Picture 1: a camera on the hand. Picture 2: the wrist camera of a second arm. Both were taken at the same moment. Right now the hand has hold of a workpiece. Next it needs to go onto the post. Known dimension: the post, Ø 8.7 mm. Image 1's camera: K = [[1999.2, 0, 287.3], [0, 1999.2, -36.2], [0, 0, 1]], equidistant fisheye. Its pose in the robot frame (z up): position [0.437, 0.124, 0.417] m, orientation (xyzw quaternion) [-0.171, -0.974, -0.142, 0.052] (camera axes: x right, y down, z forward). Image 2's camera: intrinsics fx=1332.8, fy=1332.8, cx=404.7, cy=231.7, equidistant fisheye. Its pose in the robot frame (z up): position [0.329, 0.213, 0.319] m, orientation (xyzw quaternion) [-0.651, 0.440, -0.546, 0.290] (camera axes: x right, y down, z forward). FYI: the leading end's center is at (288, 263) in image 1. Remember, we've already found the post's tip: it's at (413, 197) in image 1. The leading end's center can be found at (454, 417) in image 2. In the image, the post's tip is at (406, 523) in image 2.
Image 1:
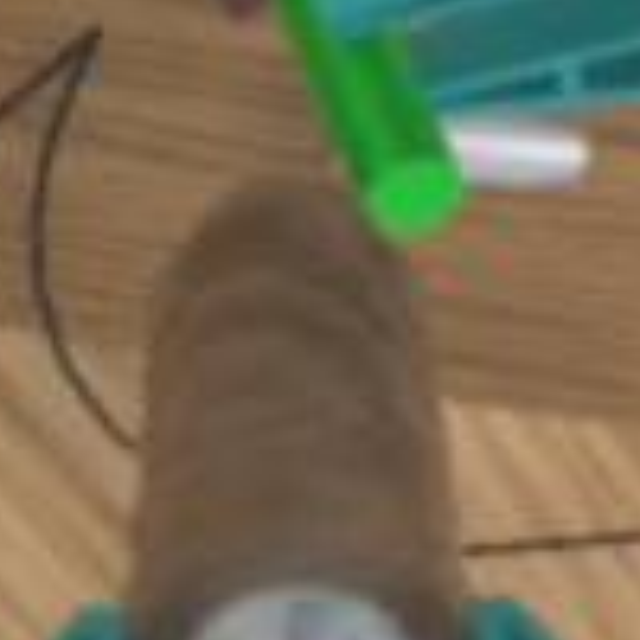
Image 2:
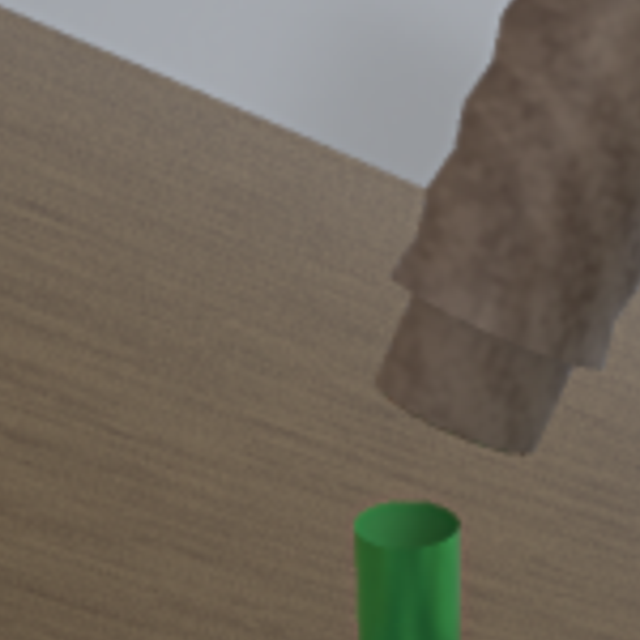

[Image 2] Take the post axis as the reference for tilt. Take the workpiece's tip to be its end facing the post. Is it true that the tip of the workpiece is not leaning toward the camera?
No
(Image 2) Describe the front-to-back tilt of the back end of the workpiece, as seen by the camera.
Leaning away from the camera
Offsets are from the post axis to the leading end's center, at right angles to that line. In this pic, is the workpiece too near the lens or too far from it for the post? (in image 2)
Too far
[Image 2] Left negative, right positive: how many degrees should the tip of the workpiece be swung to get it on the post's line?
24°
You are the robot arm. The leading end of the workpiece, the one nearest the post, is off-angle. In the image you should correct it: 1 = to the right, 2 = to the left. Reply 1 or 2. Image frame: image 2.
1
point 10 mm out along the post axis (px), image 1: (455, 292)
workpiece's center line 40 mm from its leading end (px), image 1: (297, 600)
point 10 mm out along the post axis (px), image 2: (404, 411)
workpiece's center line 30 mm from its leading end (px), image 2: (591, 103)
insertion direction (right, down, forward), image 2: [0.02, 0.97, 0.26]
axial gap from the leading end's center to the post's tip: 4.8 mm
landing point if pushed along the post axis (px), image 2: (454, 466)
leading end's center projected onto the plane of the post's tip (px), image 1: (270, 217)
